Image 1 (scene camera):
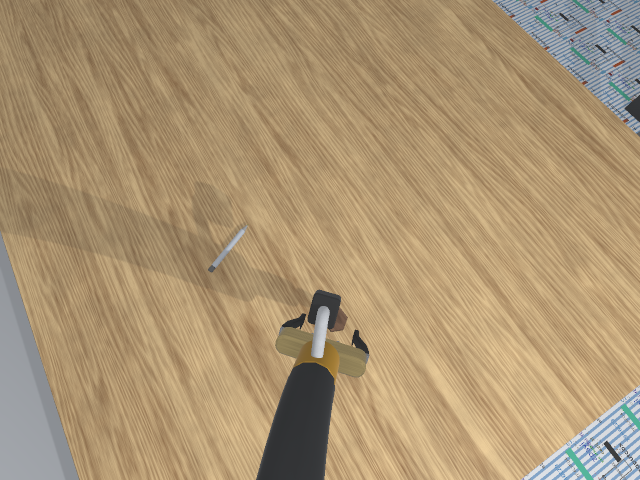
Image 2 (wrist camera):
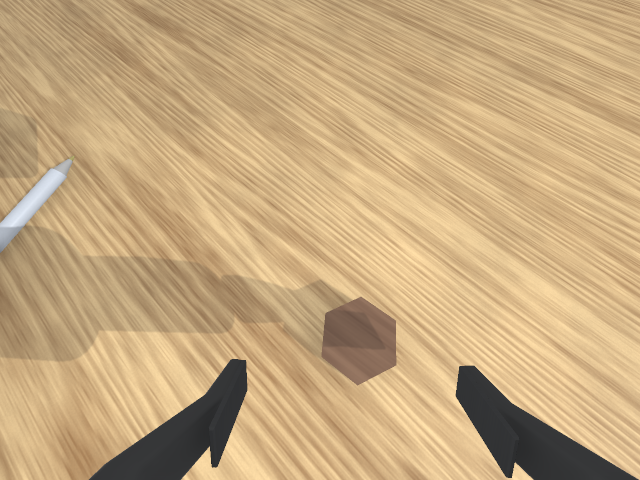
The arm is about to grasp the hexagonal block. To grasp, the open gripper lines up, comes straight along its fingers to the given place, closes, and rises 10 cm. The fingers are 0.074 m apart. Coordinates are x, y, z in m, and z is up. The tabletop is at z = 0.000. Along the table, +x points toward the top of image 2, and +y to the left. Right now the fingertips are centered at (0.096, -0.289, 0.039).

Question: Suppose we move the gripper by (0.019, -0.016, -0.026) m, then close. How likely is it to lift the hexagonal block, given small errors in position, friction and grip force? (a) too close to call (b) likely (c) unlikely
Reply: b
